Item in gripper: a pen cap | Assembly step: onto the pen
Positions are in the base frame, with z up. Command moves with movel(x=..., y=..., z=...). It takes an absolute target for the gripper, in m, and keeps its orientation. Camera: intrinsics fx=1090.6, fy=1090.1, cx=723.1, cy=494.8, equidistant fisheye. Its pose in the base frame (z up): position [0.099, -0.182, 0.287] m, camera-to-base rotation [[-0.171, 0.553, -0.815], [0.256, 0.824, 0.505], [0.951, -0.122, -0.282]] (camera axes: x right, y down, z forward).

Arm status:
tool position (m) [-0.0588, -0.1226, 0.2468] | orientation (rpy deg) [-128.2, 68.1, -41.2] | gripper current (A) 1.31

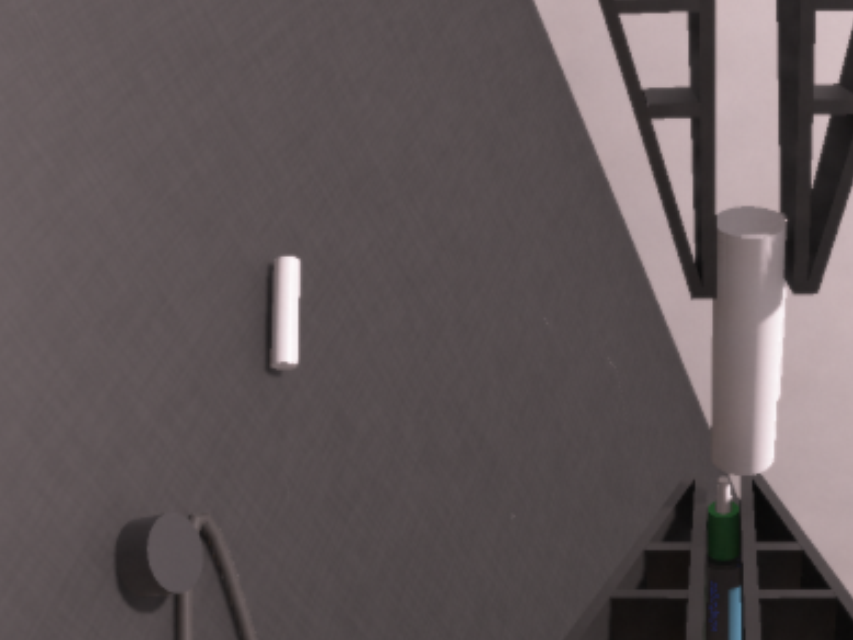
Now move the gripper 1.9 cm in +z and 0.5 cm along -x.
movel(x=-0.0638, y=-0.1226, z=0.2658)

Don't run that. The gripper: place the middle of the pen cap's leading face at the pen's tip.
movel(x=-0.0564, y=-0.1200, z=0.2431)
